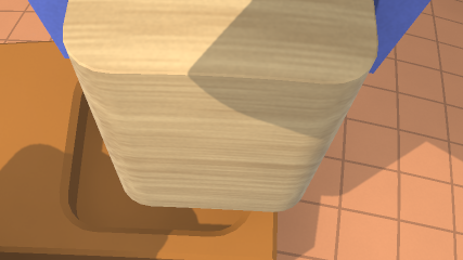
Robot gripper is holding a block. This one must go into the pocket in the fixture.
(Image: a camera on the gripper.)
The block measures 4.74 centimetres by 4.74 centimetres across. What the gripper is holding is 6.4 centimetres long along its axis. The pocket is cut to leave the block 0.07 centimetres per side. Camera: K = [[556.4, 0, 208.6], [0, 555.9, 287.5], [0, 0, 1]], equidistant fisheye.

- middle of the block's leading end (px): (216, 123)
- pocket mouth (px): (159, 141)
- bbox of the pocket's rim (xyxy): [62, 66, 250, 231]
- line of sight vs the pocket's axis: 24.5°
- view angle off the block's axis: 26.0°
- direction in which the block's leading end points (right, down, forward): [-0.01, 0.16, 0.99]
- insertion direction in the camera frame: [-0.01, 0.16, 0.99]
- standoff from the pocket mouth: 8 mm
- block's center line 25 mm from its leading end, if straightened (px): (218, 74)
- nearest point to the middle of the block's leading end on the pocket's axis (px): (157, 129)

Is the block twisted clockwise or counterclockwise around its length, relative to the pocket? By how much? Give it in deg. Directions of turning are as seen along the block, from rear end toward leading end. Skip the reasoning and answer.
0.0°

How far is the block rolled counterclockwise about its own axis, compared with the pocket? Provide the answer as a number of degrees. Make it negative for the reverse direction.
0.0

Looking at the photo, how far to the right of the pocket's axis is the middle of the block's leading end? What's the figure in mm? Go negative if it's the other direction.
15

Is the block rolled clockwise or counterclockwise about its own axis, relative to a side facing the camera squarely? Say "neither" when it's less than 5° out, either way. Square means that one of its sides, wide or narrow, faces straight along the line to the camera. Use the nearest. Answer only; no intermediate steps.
neither

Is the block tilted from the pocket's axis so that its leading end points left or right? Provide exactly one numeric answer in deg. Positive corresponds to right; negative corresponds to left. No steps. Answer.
0.0
